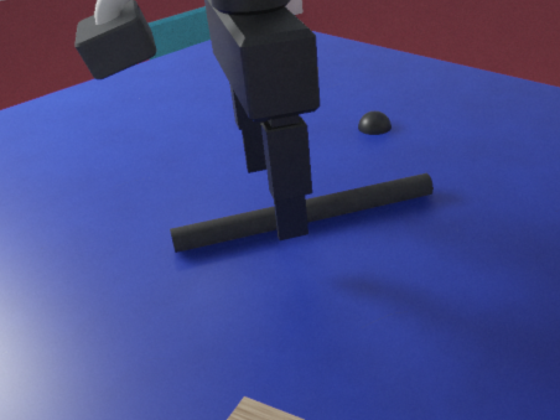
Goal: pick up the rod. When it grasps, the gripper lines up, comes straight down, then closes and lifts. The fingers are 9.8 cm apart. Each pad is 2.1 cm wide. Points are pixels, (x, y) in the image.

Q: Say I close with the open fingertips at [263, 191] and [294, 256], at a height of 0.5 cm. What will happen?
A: It's held firmly, and lifts cleanly.
